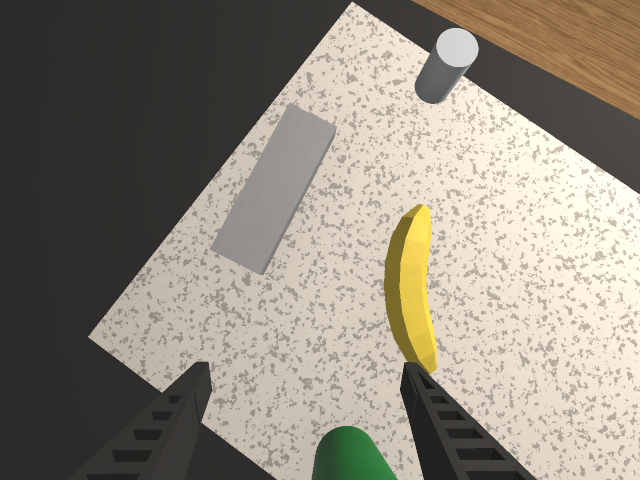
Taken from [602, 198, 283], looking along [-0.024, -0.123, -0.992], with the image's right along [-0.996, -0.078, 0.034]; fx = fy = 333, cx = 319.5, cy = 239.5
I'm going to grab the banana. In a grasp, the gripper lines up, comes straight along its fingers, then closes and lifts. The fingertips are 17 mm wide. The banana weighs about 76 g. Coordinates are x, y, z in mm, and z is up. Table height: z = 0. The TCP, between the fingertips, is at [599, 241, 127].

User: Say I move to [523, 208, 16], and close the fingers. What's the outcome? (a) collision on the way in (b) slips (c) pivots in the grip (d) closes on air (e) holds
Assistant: e

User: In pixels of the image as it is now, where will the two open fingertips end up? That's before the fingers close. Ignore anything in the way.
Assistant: [352, 300] and [459, 301]

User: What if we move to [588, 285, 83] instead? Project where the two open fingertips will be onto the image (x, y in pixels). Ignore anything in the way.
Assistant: [243, 438] and [395, 437]

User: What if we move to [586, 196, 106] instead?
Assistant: [258, 278] and [420, 280]

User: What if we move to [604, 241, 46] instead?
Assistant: [238, 341] and [363, 342]

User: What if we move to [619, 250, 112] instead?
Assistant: [177, 384] and [353, 384]

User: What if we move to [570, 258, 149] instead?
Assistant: [266, 447] and [493, 446]

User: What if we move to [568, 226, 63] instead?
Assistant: [291, 328] and [423, 329]

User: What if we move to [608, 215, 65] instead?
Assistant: [229, 305] and [363, 307]

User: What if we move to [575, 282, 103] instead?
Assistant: [262, 451] and [432, 450]
